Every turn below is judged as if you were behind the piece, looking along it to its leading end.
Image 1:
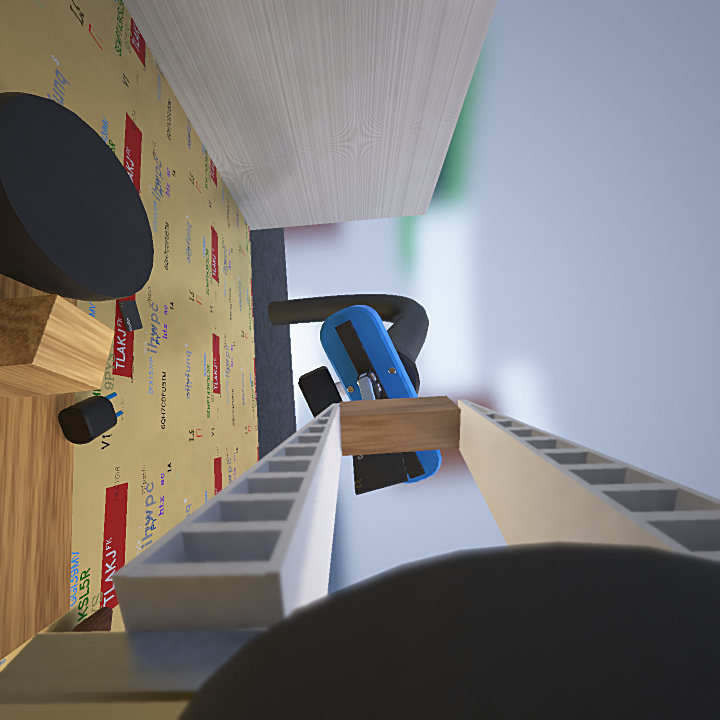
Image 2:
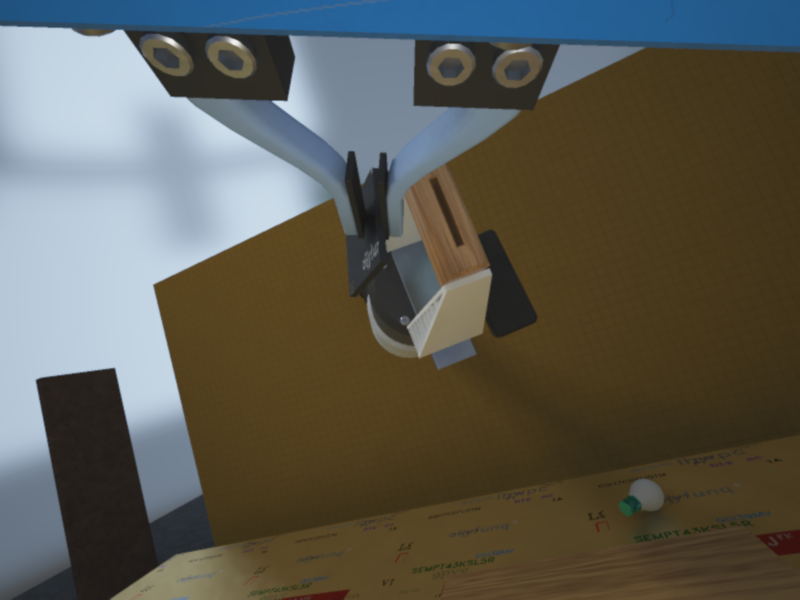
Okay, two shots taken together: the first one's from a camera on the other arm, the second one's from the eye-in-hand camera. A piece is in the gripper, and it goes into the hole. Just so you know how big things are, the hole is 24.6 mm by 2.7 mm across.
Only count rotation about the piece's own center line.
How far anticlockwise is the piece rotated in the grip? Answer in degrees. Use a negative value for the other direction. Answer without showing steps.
9
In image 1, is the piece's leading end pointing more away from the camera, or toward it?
toward
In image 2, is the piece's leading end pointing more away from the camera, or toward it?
away
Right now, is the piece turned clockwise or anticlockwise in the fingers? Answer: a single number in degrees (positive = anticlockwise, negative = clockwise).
9
